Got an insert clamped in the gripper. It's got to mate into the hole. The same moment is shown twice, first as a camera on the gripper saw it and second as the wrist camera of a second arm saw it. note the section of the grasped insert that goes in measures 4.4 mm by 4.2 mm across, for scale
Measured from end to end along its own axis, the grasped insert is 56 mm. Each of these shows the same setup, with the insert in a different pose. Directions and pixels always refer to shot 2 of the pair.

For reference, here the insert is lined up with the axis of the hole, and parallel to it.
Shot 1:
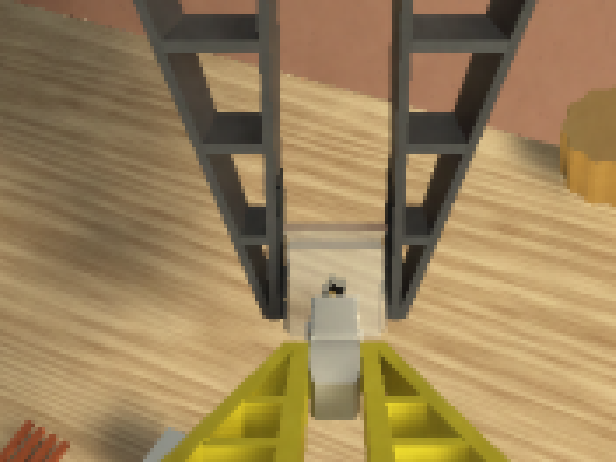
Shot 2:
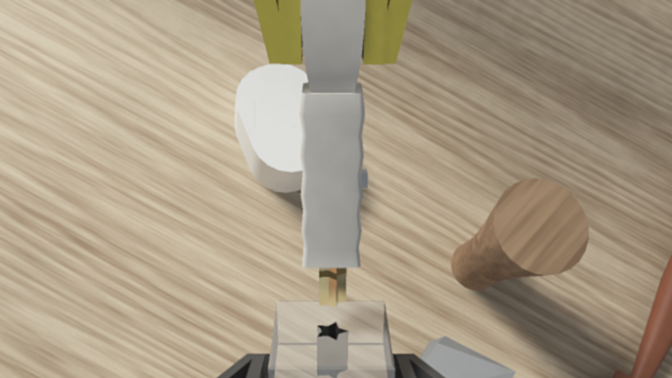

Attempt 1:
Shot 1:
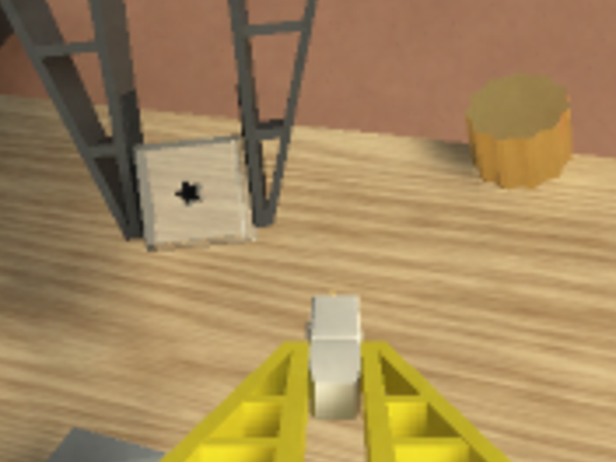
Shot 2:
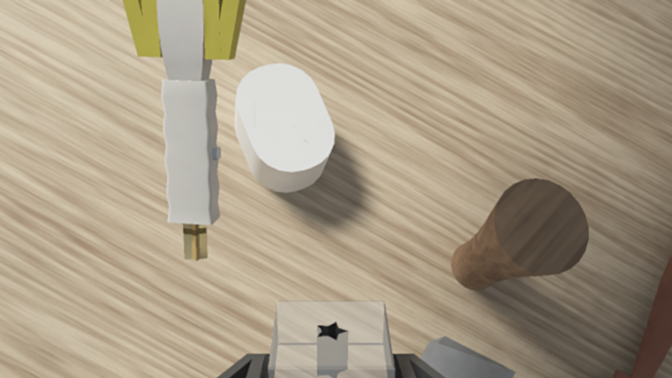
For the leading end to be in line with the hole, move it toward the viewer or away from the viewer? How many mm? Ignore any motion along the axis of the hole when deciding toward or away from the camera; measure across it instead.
26 mm toward
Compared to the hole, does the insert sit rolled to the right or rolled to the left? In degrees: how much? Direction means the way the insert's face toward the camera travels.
5.6° left
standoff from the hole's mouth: 0 mm

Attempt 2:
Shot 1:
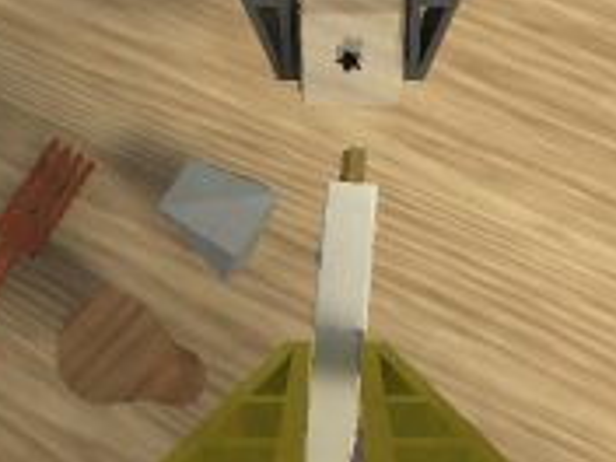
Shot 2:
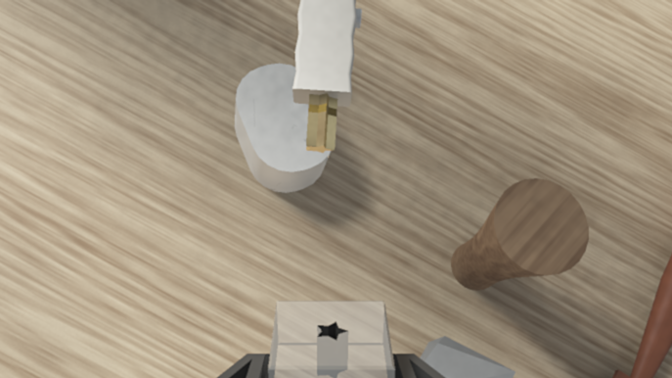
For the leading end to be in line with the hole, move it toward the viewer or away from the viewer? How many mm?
5 mm toward
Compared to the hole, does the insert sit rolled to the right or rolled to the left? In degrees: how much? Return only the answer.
0.1° left
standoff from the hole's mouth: 29 mm
